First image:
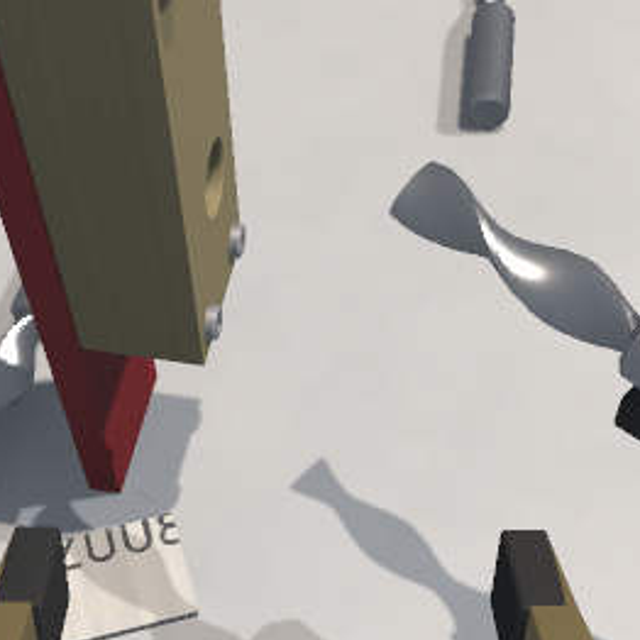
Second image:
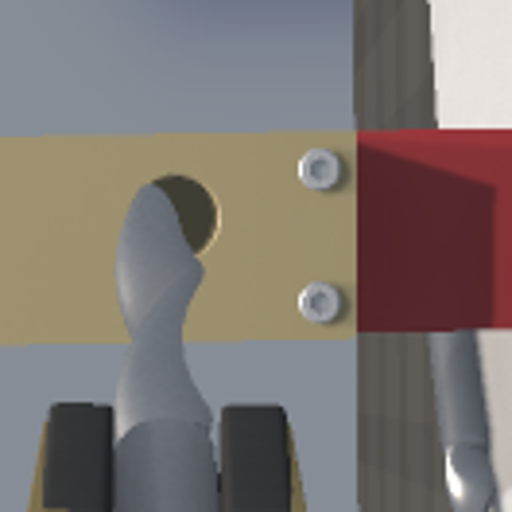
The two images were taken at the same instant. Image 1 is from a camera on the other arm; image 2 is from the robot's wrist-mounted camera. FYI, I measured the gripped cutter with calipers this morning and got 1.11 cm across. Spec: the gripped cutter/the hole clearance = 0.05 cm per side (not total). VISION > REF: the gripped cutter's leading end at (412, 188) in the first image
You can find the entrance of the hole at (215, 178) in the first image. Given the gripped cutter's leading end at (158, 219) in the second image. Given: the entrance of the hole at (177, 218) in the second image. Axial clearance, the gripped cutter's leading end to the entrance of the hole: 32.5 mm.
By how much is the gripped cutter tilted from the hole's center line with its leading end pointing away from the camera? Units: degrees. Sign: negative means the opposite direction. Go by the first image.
25

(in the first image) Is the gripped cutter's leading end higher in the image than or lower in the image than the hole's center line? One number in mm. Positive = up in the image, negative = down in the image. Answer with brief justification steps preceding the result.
Leading end at (412, 188), hole at (215, 178)
Gap along the axis ≈ 32.5 mm
Pushed straight in, it lands at (213, 163)
Its miss has a component of 14.4 px up in the image
Scale that way ≈ 6.49 px/mm
Offset = 14.4 / 6.49 = 2.2 mm
Final answer: 2.2

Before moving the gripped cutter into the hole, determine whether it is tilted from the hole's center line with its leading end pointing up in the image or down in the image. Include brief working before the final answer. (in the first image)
Leading end at (412, 188)
30 mm back along its center line: (561, 288)
If it were straight, that would be at (603, 211)
The difference has a component of 79.1 px down in the image
At about 6.88 px/mm, that's 79.1 / 6.88 = 11.5 mm
Its back end leans asin(11.5 / 30) = 23° that way, so its leading end points up in the image
Final answer: Up

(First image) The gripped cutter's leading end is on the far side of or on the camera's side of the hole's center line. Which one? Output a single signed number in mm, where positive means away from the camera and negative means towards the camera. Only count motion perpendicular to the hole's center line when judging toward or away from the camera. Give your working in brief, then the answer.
Leading end at (412, 188), hole at (215, 178)
Gap along the axis ≈ 32.5 mm
Pushed straight in, it lands at (213, 163)
Its miss has a component of 2.7 px towards the camera
Scale that way ≈ 1.36 px/mm
Offset = 2.7 / 1.36 = 2.0 mm
Final answer: -2.0
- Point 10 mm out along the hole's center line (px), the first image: (274, 185)
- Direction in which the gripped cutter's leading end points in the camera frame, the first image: [-0.71, -0.62, 0.34]
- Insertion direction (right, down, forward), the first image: [-0.98, -0.16, 0.12]
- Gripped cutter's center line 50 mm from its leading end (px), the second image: (165, 486)
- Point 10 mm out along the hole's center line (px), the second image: (178, 218)
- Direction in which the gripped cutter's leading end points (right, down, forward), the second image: [-0.02, -0.69, 0.73]
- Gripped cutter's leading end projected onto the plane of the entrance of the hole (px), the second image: (157, 217)
